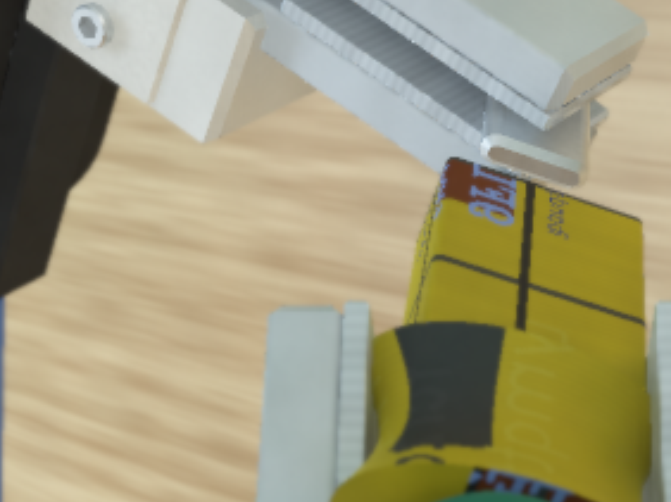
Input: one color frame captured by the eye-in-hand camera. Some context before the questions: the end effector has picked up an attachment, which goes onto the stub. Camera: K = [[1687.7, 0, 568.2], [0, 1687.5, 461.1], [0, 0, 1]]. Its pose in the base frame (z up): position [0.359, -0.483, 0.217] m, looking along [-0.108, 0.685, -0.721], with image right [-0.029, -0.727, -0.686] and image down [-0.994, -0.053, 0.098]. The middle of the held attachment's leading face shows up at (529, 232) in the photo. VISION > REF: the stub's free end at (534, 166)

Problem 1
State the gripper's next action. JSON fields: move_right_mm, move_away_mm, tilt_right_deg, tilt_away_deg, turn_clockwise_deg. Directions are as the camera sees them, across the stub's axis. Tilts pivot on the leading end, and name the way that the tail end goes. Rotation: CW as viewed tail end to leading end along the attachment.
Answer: {"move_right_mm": 0.0, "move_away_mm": 5.5, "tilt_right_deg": 0, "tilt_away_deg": 0, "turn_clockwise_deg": 0}
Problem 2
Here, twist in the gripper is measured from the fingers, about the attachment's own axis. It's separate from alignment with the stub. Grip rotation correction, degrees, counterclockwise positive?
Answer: +19°
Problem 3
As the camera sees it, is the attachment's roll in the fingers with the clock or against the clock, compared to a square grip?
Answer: with the clock
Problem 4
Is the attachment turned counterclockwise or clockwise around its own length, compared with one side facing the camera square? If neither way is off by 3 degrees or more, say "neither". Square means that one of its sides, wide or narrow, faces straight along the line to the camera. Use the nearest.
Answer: clockwise
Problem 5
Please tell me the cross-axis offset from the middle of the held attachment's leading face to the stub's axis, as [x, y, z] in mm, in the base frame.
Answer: [-4.6, 2.5, -1.7]
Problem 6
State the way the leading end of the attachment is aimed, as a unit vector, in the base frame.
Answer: [0.54, 0.55, -0.64]
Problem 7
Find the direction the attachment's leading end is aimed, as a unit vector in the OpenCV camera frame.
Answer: [0.02, -0.63, 0.78]
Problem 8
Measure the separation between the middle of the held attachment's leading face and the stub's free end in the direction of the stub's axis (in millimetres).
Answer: 20.9 mm
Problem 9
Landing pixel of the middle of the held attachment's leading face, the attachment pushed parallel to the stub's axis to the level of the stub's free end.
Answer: (538, 112)
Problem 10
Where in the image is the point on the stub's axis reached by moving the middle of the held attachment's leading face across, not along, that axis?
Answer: (524, 289)
